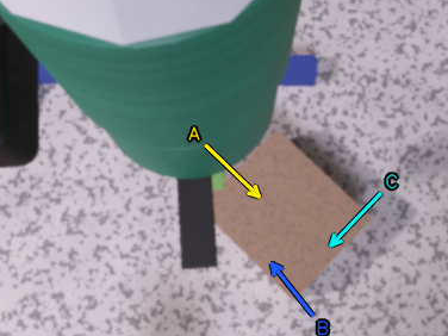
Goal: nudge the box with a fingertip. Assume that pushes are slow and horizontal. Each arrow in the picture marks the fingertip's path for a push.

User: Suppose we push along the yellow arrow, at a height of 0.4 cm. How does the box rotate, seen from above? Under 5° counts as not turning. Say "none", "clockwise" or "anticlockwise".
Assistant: none
